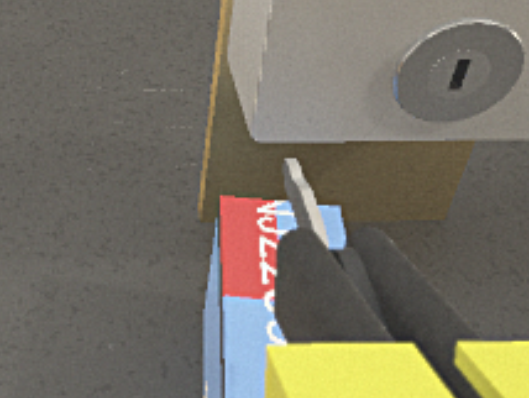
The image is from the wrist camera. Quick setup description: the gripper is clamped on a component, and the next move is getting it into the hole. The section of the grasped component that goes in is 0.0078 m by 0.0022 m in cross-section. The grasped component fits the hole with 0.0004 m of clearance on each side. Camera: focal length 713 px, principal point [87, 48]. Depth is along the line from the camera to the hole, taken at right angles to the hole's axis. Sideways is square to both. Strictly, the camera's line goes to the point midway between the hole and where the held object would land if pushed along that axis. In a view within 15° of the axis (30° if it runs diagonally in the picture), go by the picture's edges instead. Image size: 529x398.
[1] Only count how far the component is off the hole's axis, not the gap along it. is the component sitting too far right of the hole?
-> no
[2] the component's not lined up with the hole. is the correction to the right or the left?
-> to the right
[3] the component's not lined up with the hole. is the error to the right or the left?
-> to the left
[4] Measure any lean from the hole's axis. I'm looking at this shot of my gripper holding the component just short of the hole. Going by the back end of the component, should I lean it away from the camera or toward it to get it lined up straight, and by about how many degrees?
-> Toward the camera, 6°
